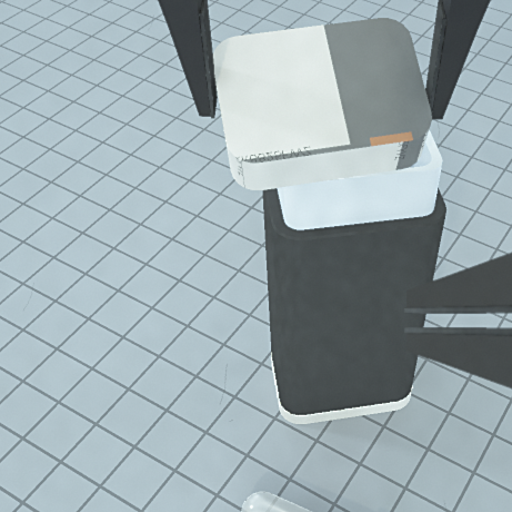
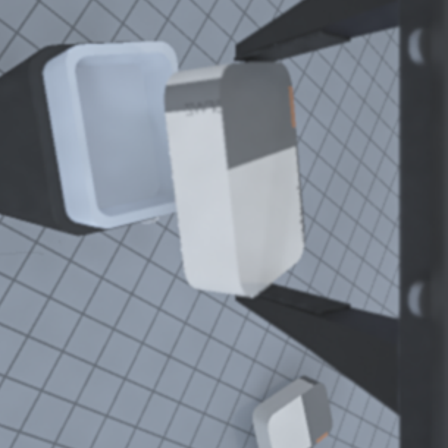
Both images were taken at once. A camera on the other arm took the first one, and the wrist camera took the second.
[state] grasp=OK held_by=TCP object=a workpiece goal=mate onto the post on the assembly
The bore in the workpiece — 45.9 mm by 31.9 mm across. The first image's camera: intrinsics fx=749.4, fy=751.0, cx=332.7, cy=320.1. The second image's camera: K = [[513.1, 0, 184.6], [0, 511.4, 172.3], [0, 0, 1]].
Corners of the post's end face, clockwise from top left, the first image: (269, 116), (417, 103), (446, 168), (285, 184)
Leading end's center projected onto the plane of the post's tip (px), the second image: (179, 173)
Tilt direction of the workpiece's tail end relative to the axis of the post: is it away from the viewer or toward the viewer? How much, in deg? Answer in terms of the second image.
21.8° away
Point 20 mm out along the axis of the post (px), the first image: (359, 79)
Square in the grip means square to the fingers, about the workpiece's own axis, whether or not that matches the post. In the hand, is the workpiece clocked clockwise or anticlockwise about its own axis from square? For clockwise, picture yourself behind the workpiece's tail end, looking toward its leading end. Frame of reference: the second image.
Anticlockwise
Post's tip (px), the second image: (135, 132)
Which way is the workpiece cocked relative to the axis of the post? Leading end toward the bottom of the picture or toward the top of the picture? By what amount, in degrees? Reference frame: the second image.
0.9° up
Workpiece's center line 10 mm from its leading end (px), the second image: (253, 173)
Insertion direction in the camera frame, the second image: [-0.54, 0.00, 0.84]
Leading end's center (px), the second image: (216, 173)
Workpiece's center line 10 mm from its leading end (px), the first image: (321, 96)
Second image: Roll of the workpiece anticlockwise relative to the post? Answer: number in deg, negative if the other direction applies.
+0.8
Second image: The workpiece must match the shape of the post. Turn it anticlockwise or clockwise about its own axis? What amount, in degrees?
0.8° clockwise
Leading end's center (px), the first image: (319, 119)
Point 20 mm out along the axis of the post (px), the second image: (177, 125)
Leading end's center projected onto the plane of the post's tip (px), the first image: (318, 170)
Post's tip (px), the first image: (355, 141)
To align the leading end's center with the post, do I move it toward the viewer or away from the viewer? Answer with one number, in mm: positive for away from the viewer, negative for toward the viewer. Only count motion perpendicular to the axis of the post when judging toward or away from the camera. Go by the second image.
-12
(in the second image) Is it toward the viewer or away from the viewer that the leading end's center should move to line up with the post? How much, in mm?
12 mm toward
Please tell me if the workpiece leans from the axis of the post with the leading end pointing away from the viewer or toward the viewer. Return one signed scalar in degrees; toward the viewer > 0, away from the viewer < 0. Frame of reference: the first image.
-21.7
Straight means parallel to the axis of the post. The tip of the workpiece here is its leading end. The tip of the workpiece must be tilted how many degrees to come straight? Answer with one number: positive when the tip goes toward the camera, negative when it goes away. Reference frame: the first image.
+21.7°
